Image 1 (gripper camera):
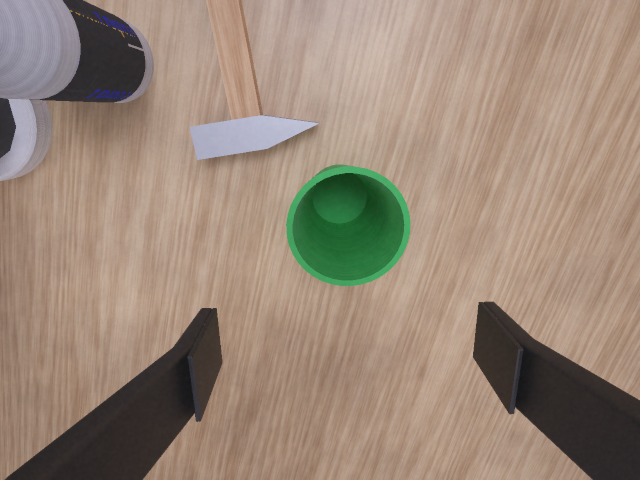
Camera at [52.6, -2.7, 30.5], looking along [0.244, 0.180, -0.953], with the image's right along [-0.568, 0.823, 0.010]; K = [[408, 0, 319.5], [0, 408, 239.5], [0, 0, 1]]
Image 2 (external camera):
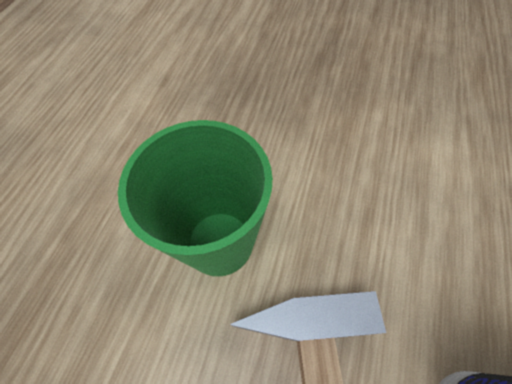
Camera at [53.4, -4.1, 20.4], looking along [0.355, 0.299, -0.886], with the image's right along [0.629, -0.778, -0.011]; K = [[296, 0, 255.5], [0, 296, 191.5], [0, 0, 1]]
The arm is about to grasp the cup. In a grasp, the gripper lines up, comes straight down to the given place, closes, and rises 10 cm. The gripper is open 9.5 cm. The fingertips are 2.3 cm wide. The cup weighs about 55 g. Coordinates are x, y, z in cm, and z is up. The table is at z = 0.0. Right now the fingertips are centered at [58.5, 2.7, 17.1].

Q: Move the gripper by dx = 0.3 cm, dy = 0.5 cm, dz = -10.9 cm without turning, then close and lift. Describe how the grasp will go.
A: It's held firmly, and lifts cleanly.
